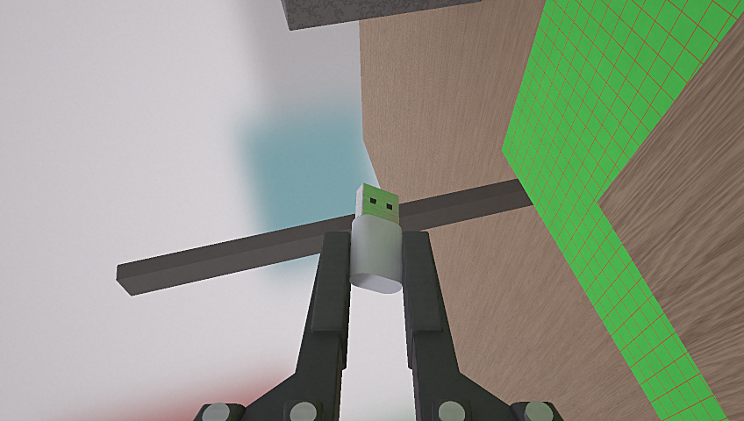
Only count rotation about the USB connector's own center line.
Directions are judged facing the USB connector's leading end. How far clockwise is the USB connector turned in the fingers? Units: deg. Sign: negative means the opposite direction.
-28.6
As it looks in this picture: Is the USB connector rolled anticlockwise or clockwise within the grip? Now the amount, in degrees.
Clockwise, 28.6°
